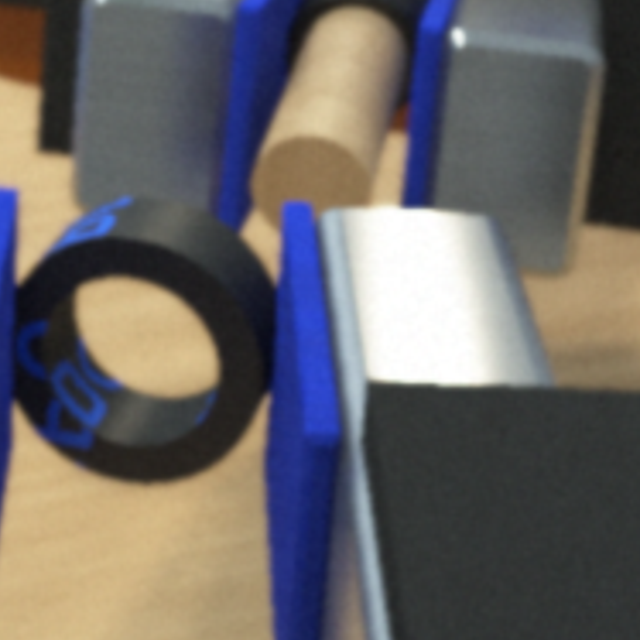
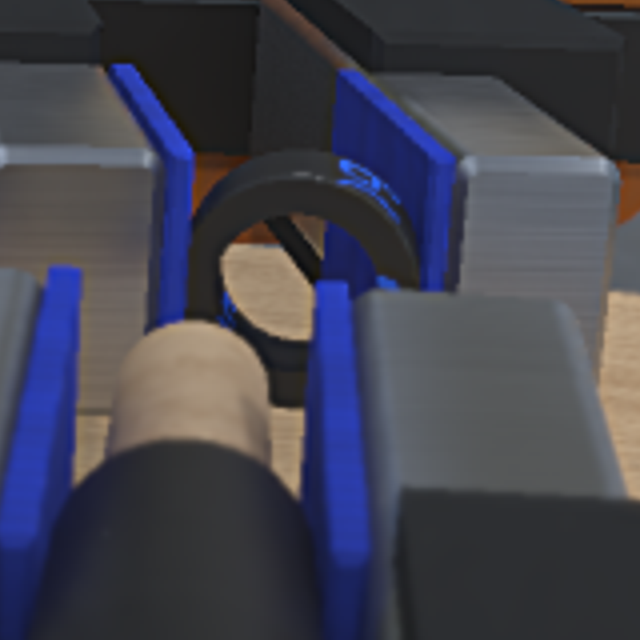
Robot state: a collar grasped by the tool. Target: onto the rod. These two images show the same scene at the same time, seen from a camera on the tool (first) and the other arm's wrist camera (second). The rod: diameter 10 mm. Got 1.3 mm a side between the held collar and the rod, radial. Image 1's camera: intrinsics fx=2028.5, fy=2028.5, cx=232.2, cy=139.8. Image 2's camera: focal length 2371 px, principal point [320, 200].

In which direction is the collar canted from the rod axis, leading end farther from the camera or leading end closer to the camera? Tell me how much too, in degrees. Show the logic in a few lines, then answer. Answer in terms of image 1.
Leading end at [159, 317]
10 mm back along its center line: [119, 378]
If it were straight, that would be at [129, 388]
The difference has a component of 5.9 px closer to the camera
At about 12.47 px/mm, that's 5.9 / 12.47 = 0.5 mm
Its rear end leans asin(0.5 / 10) = 3° that way, so its leading end points farther from the camera
So: Farther, 3°

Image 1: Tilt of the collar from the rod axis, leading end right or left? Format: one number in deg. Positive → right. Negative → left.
5
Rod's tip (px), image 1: [311, 190]
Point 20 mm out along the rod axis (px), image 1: [273, 304]
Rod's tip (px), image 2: [191, 395]
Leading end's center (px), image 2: [296, 294]
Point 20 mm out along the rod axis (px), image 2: [196, 316]
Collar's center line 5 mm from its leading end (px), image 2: [299, 274]
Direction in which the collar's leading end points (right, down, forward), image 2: [-0.04, 0.27, -0.96]
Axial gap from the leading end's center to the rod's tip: 25.5 mm
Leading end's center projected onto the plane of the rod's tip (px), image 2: [306, 391]
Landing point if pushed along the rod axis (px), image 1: [223, 170]
